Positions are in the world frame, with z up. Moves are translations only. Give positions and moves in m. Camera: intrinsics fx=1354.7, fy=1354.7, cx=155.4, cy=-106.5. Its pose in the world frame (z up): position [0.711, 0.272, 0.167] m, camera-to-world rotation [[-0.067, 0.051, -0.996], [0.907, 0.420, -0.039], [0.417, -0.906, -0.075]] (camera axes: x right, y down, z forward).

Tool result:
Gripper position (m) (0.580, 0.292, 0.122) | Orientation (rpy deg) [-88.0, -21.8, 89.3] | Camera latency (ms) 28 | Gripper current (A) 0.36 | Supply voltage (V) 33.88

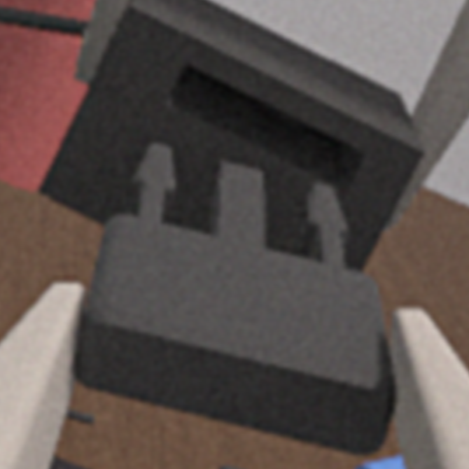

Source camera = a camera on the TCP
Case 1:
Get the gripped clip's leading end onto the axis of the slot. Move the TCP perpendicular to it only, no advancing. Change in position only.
(0.000, 0.001, 0.006)
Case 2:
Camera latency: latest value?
28 ms
